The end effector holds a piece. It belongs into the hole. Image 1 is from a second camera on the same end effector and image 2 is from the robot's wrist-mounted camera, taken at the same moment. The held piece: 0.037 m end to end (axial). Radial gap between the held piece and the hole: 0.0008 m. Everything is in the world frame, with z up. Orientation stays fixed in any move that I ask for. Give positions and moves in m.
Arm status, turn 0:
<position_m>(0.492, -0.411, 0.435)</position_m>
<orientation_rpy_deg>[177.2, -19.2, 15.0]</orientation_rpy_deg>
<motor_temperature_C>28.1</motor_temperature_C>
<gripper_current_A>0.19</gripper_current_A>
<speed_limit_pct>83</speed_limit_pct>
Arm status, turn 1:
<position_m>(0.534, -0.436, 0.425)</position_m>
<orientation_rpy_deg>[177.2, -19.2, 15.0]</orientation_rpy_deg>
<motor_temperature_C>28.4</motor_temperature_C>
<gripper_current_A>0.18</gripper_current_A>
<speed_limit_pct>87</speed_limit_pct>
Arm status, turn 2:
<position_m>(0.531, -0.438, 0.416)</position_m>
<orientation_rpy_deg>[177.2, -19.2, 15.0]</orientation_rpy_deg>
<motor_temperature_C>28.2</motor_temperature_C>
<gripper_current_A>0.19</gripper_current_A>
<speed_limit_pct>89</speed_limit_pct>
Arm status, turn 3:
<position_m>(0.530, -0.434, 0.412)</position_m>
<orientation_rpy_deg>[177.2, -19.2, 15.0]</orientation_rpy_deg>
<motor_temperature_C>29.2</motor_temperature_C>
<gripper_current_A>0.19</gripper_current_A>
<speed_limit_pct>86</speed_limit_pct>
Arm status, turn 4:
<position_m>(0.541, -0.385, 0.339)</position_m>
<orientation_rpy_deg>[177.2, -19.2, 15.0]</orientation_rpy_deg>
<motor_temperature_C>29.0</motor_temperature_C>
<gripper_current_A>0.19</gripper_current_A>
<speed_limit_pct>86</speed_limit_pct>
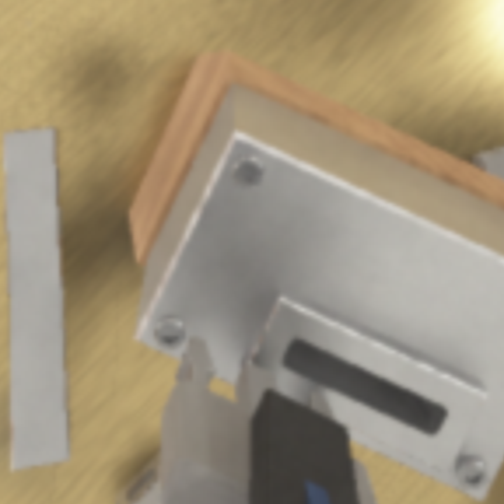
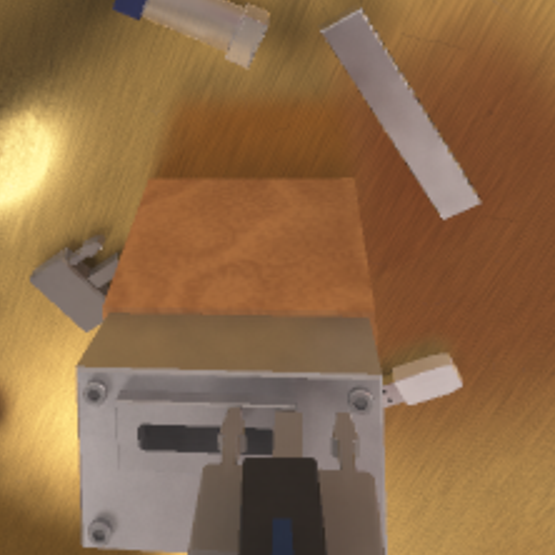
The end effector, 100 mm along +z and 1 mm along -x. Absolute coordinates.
(0.540, -0.385, 0.439)
